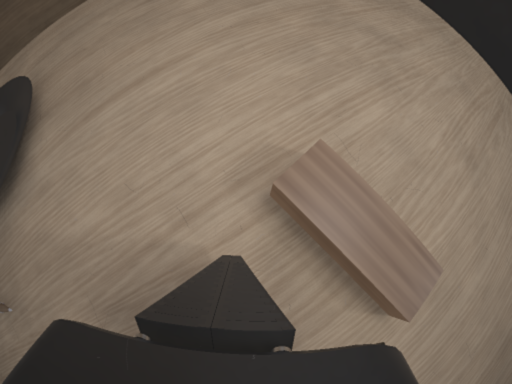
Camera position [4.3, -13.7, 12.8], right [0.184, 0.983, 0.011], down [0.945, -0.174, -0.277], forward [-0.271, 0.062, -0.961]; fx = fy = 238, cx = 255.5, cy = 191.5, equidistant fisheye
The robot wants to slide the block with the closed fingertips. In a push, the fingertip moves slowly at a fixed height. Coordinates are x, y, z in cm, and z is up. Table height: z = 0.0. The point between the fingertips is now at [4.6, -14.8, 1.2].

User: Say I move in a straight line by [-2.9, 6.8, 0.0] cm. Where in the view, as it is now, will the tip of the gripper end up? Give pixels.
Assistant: [349, 187]

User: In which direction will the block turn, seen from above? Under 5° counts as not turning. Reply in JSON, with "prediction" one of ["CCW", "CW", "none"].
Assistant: {"prediction": "CW"}
